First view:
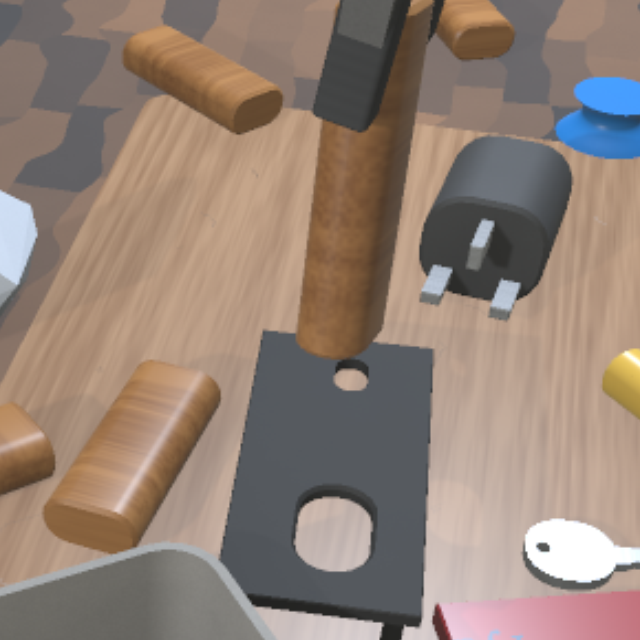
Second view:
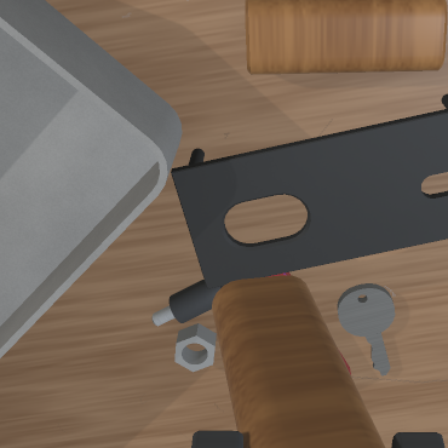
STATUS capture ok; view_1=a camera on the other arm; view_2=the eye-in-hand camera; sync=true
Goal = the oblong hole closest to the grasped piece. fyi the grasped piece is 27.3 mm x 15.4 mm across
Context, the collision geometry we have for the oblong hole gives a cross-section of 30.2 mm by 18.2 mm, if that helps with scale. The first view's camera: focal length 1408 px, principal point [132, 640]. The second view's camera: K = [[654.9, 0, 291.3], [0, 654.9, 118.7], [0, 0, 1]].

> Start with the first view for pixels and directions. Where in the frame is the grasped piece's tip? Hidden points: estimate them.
[339, 337]

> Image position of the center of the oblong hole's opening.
[334, 526]

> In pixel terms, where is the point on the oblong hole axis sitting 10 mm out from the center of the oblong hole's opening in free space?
[339, 495]

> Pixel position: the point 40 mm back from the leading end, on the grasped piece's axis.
[365, 149]

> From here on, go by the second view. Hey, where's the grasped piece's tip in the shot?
[261, 300]

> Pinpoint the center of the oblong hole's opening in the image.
[265, 222]

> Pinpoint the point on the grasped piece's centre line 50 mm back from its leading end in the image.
[306, 432]

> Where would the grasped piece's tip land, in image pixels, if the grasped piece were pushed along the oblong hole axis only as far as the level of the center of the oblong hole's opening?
[263, 209]

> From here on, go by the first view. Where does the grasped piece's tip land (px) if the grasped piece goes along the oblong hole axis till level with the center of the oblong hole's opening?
[312, 523]

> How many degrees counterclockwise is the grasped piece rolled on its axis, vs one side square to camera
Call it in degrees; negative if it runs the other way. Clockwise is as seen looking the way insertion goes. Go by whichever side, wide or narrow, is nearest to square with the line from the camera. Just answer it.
-14

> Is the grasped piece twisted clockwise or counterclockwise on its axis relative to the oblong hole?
Clockwise

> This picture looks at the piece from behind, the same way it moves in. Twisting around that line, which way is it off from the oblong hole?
Clockwise.

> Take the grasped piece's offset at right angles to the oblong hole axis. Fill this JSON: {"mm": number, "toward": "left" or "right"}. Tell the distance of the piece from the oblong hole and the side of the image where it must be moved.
{"mm": 5, "toward": "right"}

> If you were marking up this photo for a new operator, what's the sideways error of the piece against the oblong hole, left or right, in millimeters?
Left, 5 mm

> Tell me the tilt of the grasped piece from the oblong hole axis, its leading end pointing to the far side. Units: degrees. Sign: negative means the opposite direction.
-12

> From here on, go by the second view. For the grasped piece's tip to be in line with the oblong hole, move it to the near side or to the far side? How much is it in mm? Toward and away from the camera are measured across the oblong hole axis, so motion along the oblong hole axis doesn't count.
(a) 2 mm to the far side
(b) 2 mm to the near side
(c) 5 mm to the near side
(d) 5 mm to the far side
d

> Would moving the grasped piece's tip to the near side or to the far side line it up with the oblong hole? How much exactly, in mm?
Far side, 5 mm
